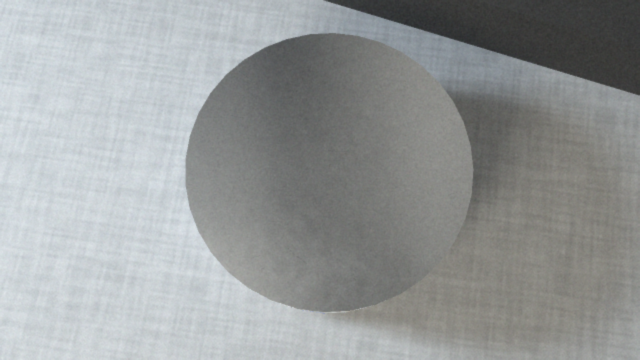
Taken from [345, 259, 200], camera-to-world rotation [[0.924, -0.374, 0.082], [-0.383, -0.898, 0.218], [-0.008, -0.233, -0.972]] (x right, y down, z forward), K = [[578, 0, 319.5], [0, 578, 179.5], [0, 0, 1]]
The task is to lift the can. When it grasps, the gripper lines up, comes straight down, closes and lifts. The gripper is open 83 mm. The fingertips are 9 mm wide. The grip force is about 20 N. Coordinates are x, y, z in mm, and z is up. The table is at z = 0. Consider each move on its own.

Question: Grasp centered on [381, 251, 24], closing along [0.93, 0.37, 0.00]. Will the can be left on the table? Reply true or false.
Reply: true

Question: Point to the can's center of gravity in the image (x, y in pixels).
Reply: [328, 178]

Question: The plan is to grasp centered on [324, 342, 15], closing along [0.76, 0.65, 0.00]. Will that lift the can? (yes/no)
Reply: no
